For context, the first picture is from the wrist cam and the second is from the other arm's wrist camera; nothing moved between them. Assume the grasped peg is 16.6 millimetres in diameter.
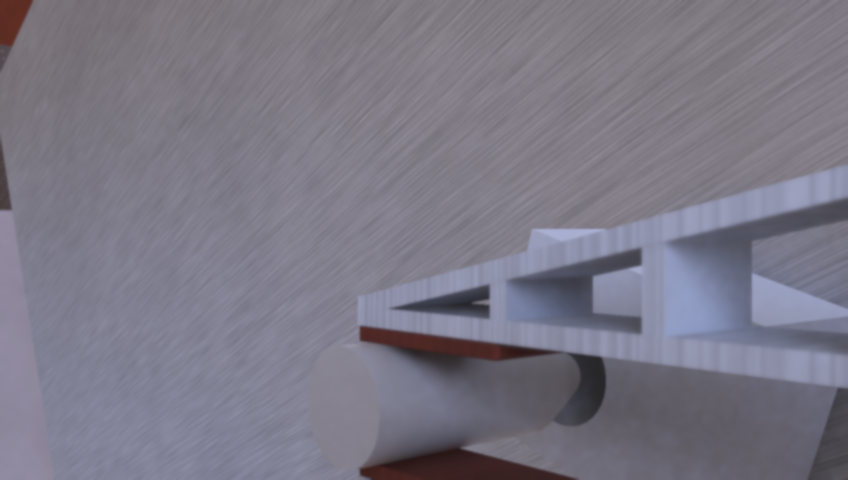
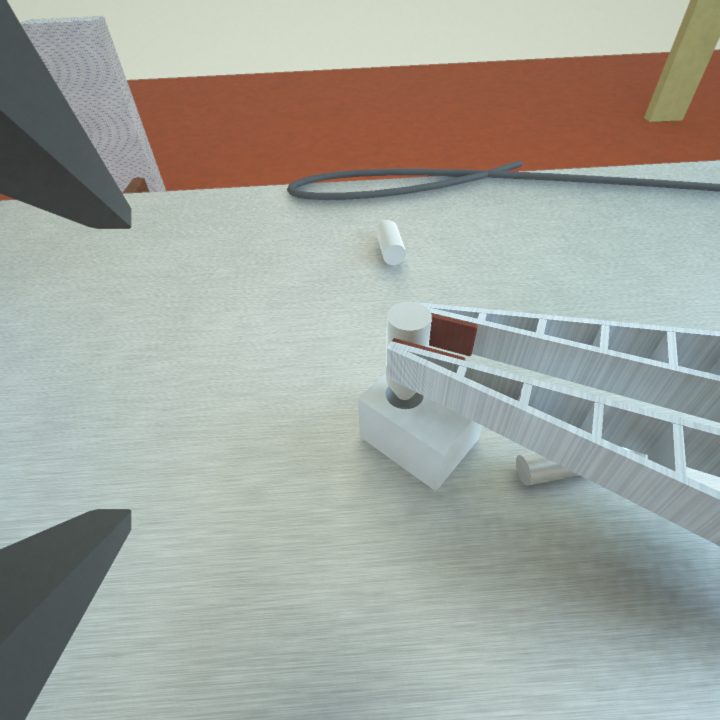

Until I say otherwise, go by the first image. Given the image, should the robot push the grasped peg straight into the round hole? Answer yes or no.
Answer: Yes. It's lined up and straight, so guide it straight in.
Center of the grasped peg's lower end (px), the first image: [563, 374]
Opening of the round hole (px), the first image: [564, 374]
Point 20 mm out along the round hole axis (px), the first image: [478, 387]
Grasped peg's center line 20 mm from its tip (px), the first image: [477, 387]
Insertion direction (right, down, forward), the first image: [0.77, 0.00, 0.64]
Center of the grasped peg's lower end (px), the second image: [404, 393]
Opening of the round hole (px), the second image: [404, 394]
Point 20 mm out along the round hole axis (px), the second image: [406, 363]
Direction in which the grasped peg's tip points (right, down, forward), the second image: [0.03, 0.70, 0.71]
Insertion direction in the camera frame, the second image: [0.03, 0.70, 0.71]
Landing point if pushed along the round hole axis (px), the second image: [404, 393]
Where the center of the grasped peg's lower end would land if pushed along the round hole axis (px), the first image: [564, 374]
